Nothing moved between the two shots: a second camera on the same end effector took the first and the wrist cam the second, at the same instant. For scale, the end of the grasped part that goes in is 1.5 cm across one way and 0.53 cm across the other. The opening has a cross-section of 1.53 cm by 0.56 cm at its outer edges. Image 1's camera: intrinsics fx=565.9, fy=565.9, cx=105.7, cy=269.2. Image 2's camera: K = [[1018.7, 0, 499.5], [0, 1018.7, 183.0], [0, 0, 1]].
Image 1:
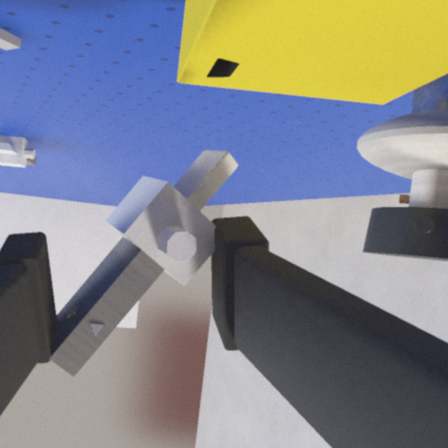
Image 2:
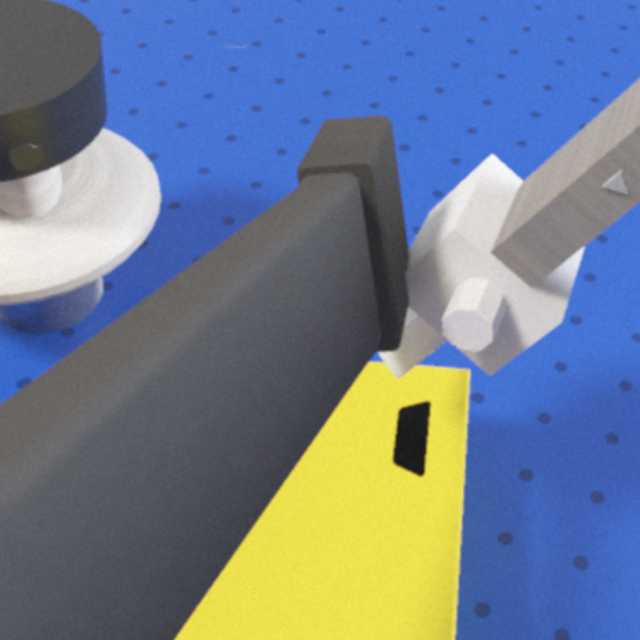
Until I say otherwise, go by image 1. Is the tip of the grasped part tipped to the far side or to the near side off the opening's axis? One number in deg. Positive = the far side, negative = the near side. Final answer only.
7
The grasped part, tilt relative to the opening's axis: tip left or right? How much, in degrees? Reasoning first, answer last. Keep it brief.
Tip at [222, 157]
50 mm back along its center line: [90, 313]
If it were straight, that would be at [199, 359]
The difference has a component of 110.7 px left
At about 4.03 px/mm, that's 110.7 / 4.03 = 27.5 mm
Its rear end leans asin(27.5 / 50) = 33° that way, so its tip points right
So: Right, 33 degrees
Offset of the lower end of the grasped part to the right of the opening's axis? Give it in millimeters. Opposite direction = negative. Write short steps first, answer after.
Tip at [222, 157], opening at [223, 69]
Gap along the axis ≈ 19.9 mm
Pushed straight in, it lands at [232, 75]
Its miss has a component of 9.6 px right
Scale that way ≈ 4.25 px/mm
Offset = 9.6 / 4.25 = 2.3 mm
So: 2.3
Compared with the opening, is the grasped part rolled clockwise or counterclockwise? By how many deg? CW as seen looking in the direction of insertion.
Clockwise, 16 degrees
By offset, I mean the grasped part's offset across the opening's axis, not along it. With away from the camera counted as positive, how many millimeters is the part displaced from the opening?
4.1 mm
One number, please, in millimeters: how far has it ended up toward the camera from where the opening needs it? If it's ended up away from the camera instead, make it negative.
-4.1 mm
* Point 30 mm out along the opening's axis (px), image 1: [208, 196]
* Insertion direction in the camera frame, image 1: [0.10, -0.99, -0.06]
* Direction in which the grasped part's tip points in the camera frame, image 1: [0.64, -0.76, -0.04]
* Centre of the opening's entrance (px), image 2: [411, 436]
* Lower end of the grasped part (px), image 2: [400, 339]
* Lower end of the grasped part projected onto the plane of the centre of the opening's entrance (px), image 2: [396, 417]
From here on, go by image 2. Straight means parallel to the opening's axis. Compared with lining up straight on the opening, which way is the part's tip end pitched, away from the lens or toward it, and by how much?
Away from the lens, 2°
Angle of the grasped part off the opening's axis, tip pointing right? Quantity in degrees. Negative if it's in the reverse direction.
-34
